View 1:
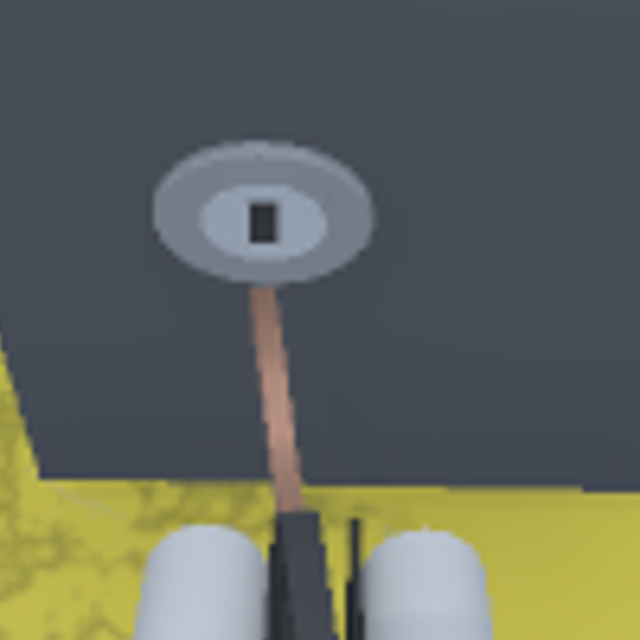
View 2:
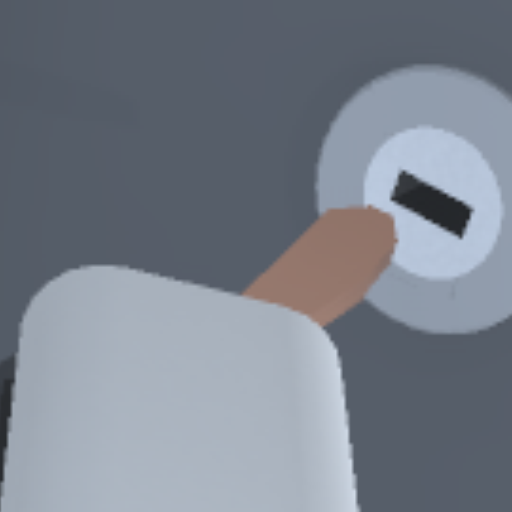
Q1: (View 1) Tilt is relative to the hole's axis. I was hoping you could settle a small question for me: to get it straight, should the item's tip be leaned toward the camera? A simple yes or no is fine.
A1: Yes

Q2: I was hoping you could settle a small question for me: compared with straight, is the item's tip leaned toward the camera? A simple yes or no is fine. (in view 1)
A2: No

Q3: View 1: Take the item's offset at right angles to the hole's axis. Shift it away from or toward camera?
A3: Toward

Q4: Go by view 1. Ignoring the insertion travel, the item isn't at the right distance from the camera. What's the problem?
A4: It's too far from the camera.

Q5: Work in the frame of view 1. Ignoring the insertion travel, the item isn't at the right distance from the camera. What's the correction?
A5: Bring it closer to the camera.

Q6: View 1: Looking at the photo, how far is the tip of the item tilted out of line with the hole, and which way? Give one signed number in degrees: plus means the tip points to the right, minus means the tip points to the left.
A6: -7°
